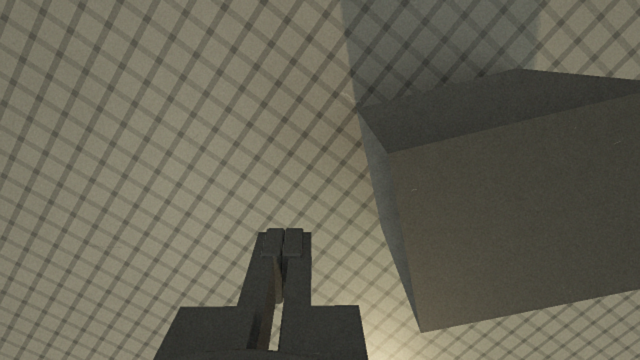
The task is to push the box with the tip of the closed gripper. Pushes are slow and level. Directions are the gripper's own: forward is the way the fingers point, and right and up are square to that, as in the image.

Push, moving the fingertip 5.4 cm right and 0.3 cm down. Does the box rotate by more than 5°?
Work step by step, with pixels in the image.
The push goes from [286, 251] to [434, 256].
In the image, it goes mostly right.
The center of mass is at [475, 181]. Projected to the push's height, it's at [499, 201].
The push's line passes below the center of mass.
Pushing right, below the center of mass, turns it counterclockwise.
Answer: Yes.

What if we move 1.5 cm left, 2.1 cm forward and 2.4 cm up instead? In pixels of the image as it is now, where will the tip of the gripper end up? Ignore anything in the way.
[249, 167]

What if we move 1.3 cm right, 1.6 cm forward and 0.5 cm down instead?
[321, 240]
